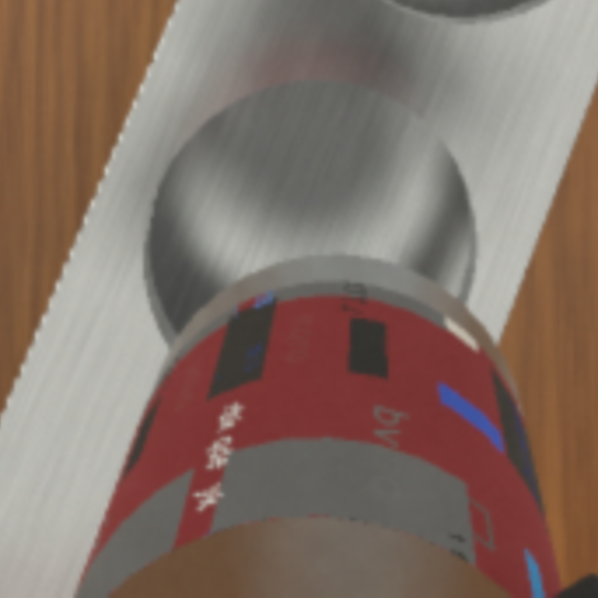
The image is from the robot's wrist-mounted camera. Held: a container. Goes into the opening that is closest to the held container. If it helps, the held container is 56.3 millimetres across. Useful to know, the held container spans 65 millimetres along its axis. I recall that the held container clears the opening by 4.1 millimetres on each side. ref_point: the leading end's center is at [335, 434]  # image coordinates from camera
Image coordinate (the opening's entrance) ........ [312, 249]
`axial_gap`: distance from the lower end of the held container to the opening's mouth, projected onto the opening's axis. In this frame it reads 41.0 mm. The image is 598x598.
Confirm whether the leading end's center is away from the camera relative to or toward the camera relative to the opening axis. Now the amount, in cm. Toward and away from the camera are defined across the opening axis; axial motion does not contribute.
Away, 1.0 cm
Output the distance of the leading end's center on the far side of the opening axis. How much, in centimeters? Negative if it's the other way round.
1.0
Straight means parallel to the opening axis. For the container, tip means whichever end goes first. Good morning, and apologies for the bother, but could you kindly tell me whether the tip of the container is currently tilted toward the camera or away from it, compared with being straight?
Toward
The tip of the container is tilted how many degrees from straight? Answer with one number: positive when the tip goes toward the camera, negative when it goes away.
+3°
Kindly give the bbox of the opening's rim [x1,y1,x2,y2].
[143, 80, 477, 422]
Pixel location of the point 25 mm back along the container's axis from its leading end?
[325, 575]
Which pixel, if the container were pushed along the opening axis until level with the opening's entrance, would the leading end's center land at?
[326, 300]
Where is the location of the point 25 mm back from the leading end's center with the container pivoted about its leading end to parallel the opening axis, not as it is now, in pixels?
[343, 562]
